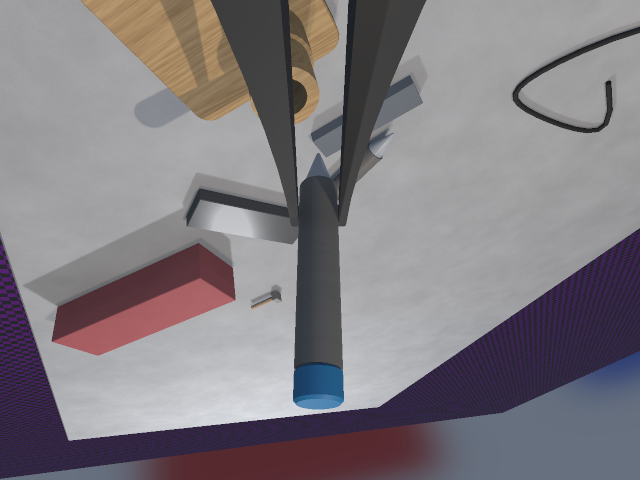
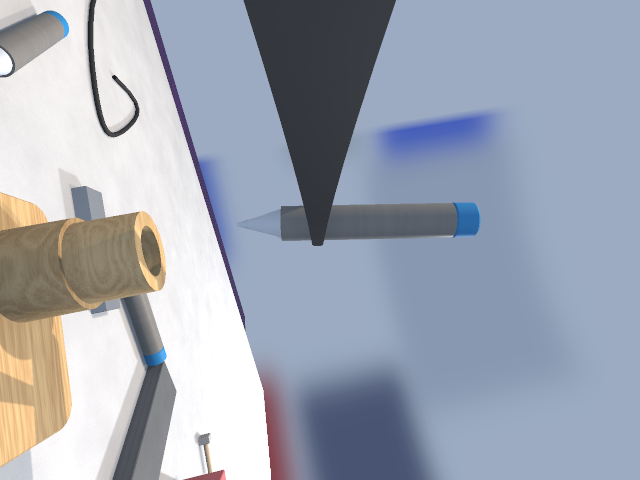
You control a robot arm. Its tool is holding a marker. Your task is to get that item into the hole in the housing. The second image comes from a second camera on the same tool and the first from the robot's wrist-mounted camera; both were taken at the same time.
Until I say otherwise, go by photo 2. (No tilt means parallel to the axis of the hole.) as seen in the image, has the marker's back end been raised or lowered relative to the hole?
it's been lowered.

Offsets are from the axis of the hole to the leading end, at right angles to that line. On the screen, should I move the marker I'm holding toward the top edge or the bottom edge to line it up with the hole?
bottom

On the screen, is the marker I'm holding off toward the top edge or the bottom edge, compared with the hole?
top

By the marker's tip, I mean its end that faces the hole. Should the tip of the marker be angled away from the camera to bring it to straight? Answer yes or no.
no

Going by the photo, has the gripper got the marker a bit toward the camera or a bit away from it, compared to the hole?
A bit away from the camera, 9.3 mm.
